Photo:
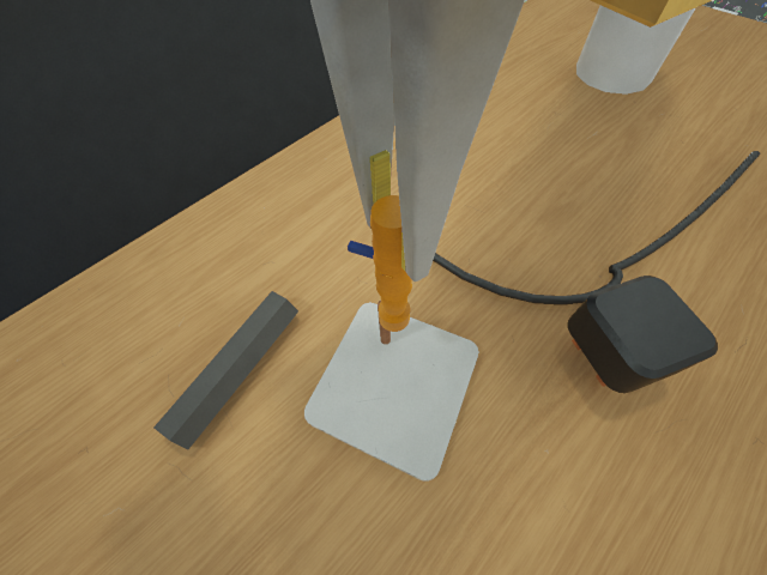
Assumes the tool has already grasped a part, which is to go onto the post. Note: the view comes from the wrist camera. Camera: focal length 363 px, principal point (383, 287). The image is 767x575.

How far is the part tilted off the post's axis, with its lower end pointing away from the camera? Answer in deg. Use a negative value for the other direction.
0

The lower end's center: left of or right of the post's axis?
right

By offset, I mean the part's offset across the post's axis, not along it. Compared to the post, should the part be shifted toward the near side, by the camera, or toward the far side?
Toward the far side, 9.5 mm.
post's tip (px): (383, 304)
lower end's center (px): (394, 318)
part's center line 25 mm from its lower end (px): (394, 288)
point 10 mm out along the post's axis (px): (382, 293)
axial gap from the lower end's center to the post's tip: 4.3 mm
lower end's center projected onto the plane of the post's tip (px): (394, 322)
